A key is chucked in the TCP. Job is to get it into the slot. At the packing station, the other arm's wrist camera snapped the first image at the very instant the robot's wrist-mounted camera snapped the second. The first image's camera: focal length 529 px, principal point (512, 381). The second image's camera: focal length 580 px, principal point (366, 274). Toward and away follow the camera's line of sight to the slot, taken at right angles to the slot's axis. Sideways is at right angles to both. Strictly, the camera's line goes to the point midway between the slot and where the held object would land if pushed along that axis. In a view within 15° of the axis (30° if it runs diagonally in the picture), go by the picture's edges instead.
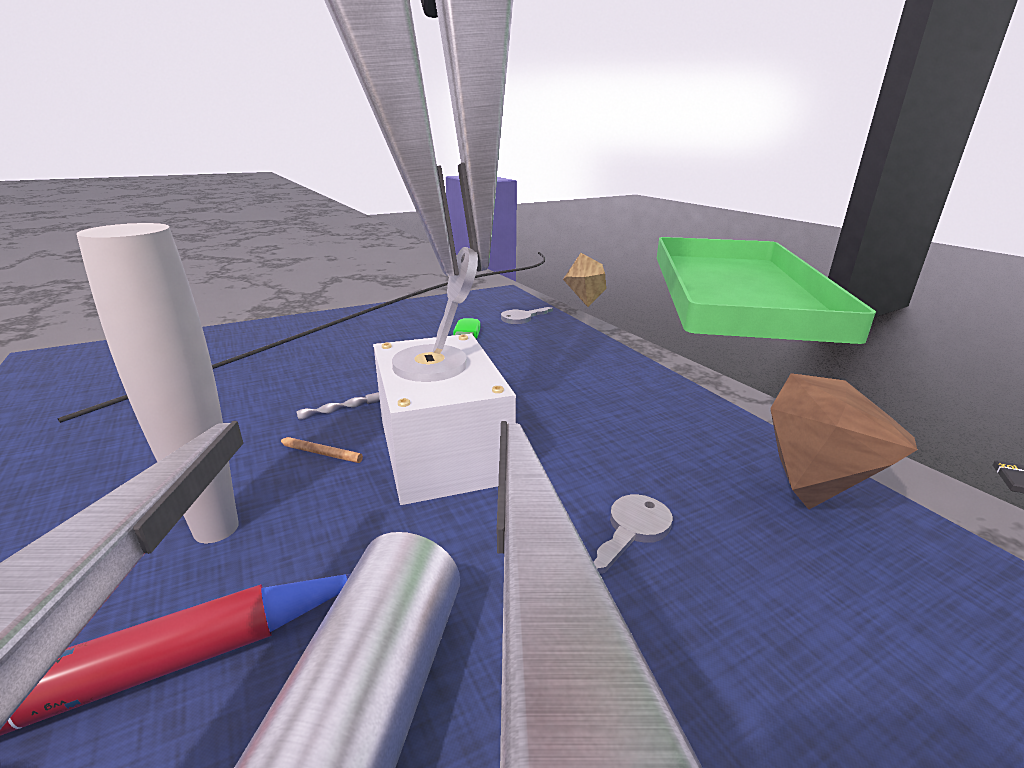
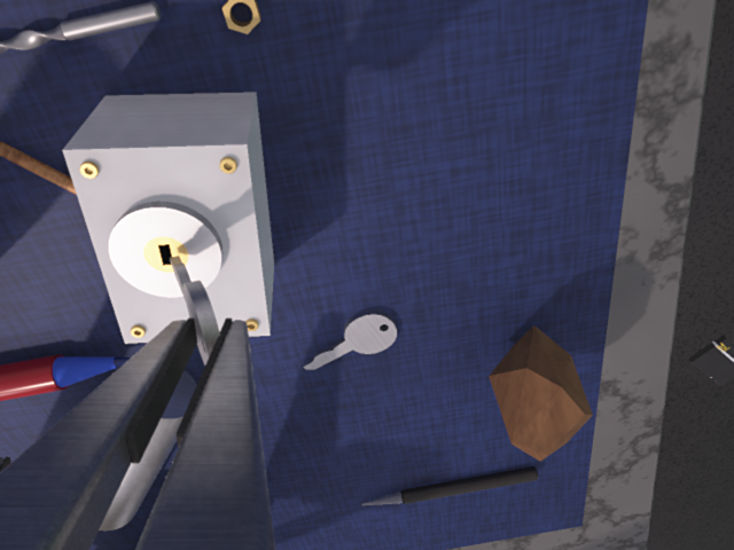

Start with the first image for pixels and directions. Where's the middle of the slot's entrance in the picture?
(429, 358)
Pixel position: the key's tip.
(436, 352)
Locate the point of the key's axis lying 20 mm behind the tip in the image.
(450, 308)
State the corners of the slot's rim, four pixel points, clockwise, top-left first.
(424, 355), (431, 354), (435, 361), (427, 361)
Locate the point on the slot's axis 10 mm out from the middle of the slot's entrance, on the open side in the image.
(428, 336)
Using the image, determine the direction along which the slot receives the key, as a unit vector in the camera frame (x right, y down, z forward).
[-0.01, 0.90, 0.44]
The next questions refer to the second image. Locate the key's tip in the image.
(175, 259)
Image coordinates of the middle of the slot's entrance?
(166, 254)
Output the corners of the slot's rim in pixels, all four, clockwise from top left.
(157, 244), (169, 244), (174, 264), (162, 265)
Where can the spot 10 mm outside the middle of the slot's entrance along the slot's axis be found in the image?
(159, 275)
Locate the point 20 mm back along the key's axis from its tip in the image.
(190, 295)
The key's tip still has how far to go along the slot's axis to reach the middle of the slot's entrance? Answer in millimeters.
2 mm
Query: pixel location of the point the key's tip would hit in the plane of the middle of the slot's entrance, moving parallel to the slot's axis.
(176, 255)
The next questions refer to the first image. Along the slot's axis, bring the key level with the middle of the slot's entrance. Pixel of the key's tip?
(436, 357)
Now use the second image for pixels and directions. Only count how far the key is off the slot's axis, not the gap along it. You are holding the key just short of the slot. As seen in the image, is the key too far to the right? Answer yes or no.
Yes
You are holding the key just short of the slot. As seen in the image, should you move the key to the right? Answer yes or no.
No
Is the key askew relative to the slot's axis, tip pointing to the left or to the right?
Left
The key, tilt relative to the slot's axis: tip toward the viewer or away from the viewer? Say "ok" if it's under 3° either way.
Away
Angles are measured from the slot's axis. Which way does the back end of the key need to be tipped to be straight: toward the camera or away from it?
The back end needs to be tipped away from the camera.
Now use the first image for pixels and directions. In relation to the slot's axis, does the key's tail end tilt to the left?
No
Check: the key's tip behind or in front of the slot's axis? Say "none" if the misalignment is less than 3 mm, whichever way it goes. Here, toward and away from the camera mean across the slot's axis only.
none
